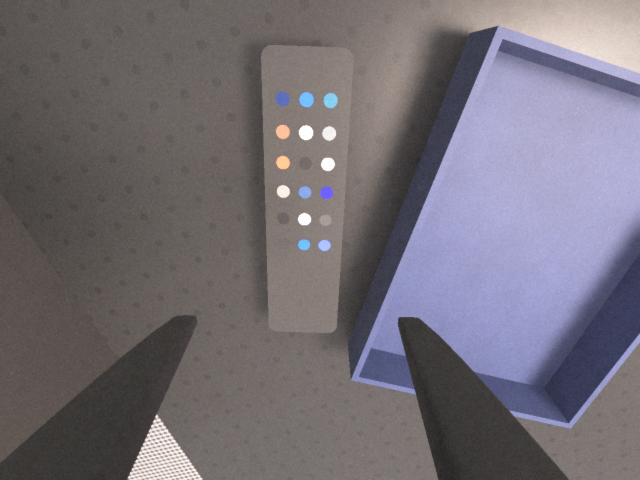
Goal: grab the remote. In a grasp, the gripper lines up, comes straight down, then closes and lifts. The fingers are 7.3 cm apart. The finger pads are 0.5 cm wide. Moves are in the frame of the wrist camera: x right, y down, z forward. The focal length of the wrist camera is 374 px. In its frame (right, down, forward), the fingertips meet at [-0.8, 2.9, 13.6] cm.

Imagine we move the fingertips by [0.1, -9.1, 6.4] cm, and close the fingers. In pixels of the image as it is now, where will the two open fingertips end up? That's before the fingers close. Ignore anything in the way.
[237, 123] and [374, 123]

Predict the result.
It's held firmly, and lifts cleanly.
